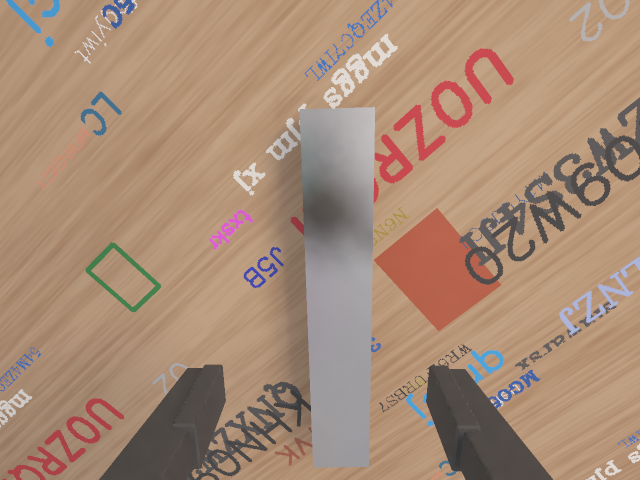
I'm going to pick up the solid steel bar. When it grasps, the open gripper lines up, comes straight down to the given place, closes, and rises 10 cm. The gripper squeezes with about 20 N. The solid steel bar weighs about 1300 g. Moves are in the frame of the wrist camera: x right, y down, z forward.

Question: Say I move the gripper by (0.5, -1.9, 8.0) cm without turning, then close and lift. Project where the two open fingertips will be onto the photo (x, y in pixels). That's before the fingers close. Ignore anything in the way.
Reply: (274, 285) and (390, 286)

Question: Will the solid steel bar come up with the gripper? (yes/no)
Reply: yes

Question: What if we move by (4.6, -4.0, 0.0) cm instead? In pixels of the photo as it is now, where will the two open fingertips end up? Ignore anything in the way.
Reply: (376, 251) and (580, 251)

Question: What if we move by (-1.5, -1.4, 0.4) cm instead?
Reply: (179, 332) and (374, 333)

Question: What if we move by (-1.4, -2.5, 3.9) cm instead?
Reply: (216, 284) and (365, 284)

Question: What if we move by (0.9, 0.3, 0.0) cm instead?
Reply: (255, 392) and (458, 393)

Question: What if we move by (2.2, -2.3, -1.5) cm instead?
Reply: (293, 317) and (528, 318)

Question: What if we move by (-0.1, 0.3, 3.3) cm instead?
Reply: (243, 358) and (399, 359)

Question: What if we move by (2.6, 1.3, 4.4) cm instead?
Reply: (313, 373) and (457, 373)
